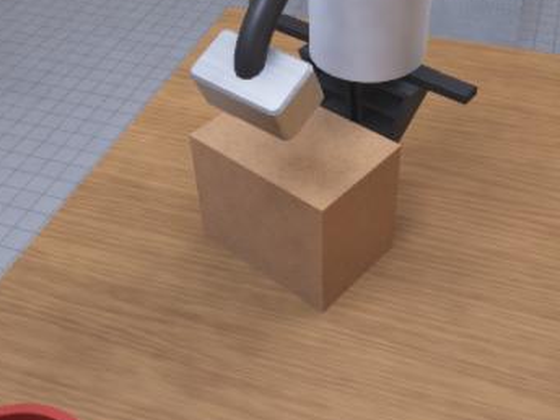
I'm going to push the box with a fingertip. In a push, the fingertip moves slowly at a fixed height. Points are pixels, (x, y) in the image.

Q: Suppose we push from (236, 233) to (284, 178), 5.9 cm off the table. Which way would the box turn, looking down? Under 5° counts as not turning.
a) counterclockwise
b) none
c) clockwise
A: b
